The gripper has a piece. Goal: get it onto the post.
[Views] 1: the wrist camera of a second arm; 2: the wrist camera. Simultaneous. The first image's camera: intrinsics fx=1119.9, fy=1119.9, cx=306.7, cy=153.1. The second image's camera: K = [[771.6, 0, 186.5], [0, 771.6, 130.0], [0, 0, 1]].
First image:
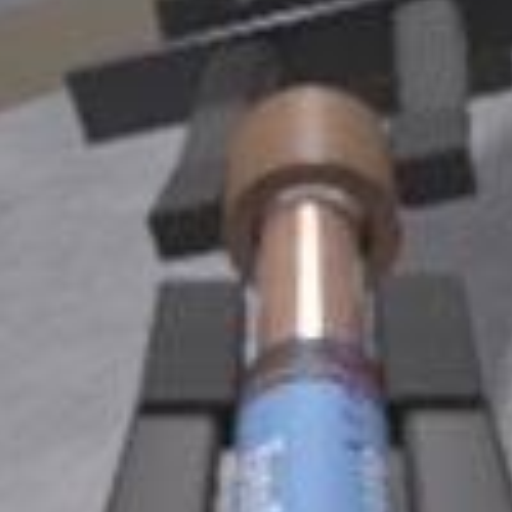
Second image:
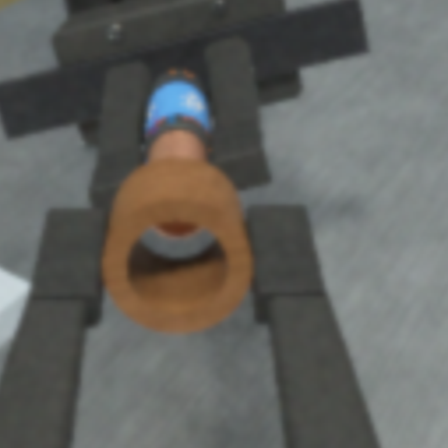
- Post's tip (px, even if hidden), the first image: [309, 231]
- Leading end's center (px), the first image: [313, 238]
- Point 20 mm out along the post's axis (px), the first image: [308, 149]
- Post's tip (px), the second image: [178, 209]
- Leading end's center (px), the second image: [177, 217]
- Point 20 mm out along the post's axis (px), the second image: [178, 262]
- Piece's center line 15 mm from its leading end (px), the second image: [177, 256]
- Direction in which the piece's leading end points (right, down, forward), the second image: [-0.01, -0.30, 0.95]
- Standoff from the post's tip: 0.2 mm
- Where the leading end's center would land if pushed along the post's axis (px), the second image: [177, 216]
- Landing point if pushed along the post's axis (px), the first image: [313, 239]
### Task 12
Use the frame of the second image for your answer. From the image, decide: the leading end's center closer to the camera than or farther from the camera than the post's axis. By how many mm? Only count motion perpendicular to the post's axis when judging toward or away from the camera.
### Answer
Farther, 1.4 mm
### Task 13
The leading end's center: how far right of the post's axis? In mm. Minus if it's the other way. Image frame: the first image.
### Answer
0.5
